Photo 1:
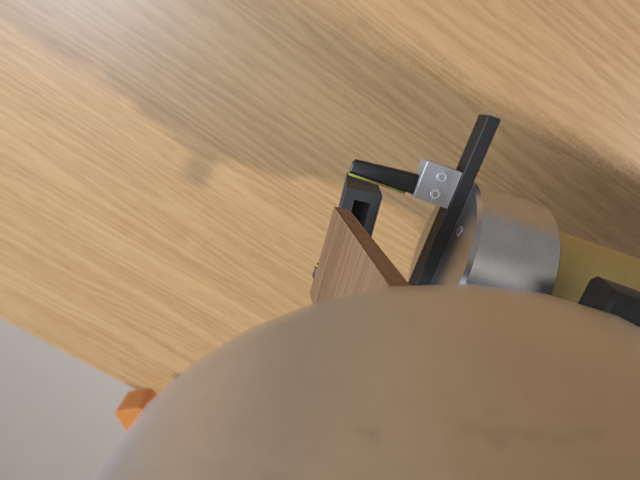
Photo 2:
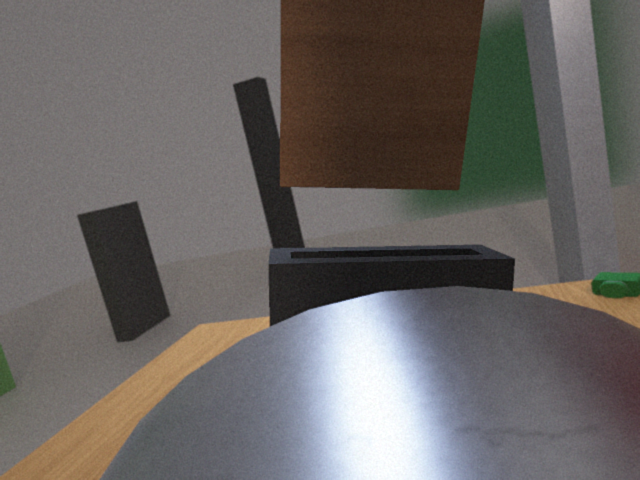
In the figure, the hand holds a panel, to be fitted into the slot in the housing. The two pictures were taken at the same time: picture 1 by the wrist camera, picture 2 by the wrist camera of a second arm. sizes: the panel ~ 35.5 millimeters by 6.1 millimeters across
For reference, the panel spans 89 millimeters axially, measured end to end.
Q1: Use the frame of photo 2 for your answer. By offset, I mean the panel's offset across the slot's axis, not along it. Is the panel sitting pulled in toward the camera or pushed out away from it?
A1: Pushed out away from the camera, 8 mm.
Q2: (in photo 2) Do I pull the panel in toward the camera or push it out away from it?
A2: Pull it in toward the camera, 8 mm.
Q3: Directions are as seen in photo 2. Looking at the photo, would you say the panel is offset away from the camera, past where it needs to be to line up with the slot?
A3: Yes
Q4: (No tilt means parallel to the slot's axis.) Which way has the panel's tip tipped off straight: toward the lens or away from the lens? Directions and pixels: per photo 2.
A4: Away from the lens, by 10°.
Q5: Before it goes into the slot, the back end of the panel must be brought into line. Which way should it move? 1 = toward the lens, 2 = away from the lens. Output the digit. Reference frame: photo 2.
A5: 2
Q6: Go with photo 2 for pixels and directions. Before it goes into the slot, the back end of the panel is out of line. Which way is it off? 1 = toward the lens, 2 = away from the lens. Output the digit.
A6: 1
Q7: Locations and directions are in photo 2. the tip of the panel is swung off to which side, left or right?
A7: left
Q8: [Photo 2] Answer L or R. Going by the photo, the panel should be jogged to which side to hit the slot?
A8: R
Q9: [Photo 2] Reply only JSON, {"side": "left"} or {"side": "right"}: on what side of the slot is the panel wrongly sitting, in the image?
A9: {"side": "left"}
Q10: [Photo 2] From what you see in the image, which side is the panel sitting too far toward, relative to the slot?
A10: The left
